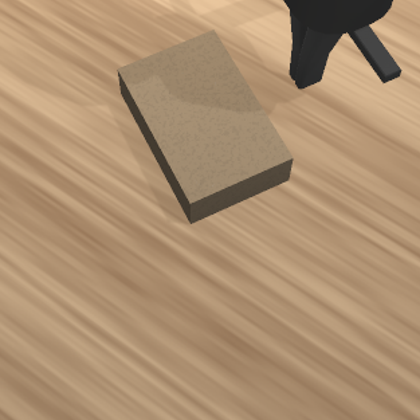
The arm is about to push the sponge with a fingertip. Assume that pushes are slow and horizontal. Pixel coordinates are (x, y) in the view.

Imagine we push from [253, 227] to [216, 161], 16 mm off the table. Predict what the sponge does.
It slides along with almost no turn.
